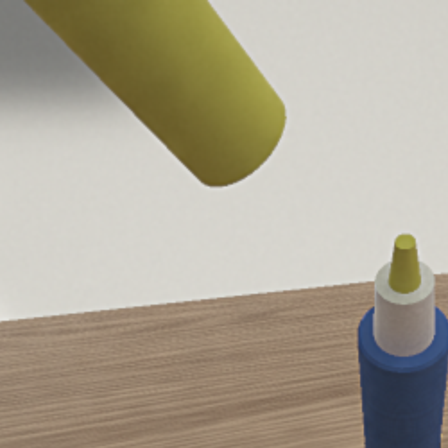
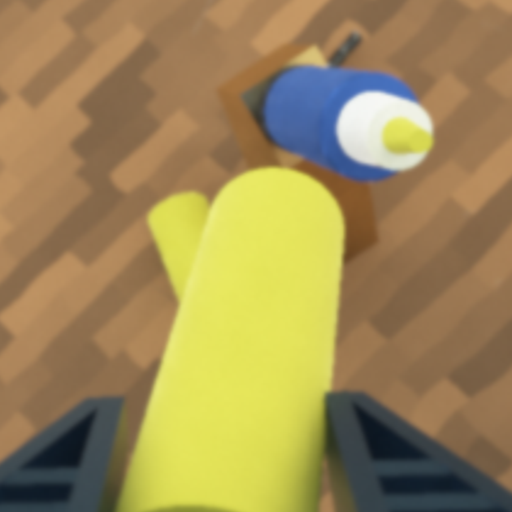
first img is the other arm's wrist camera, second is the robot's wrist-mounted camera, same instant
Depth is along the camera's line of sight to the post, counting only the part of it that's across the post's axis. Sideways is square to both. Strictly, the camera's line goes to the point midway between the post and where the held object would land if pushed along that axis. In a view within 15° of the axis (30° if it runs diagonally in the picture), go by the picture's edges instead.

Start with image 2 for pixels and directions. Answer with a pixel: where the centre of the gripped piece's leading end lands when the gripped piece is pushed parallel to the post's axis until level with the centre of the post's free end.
[252, 210]
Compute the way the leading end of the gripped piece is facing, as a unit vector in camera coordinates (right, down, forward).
[0.14, -0.55, 0.83]
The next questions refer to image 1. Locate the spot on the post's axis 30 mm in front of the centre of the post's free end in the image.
[407, 62]
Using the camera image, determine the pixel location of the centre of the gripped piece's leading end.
[239, 140]
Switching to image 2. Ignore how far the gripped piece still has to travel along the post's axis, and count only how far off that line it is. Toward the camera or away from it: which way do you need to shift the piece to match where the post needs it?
Away
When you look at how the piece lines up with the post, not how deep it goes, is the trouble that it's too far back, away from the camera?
No
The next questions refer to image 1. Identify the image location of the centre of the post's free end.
[405, 241]
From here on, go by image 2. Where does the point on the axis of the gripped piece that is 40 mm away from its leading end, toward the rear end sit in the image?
[234, 438]
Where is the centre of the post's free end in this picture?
[420, 141]
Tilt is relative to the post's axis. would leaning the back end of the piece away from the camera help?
yes
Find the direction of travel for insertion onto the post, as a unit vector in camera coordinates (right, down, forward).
[-0.15, -0.26, 0.95]
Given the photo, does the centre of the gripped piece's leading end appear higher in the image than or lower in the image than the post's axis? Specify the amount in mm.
Lower, 18 mm
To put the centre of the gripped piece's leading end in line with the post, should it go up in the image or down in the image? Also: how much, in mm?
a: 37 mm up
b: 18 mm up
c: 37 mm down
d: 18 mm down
b
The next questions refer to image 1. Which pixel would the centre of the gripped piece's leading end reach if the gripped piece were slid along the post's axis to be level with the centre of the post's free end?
[255, 217]
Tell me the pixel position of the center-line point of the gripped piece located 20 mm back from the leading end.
[146, 31]
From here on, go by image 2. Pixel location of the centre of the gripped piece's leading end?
[275, 229]
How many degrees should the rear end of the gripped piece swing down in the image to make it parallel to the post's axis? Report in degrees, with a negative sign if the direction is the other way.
-23
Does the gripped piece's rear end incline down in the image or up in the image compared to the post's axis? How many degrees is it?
Down, 23°
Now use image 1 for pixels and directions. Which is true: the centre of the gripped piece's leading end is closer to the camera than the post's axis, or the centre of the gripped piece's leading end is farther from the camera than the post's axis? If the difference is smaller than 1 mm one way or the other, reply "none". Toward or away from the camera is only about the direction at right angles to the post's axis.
Farther
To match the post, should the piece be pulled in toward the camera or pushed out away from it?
Pulled in
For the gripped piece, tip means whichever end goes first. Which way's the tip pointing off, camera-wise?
Away from the camera.
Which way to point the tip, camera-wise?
Toward the camera.
